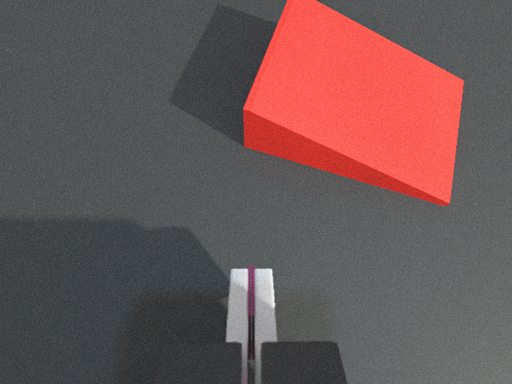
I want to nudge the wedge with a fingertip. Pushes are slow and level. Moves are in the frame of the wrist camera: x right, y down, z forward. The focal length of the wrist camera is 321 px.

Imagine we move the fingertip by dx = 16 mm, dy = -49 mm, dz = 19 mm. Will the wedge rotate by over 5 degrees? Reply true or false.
true

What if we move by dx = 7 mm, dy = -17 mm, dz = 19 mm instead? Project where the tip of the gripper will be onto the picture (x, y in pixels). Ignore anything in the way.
(274, 219)

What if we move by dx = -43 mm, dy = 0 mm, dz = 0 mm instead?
(92, 288)
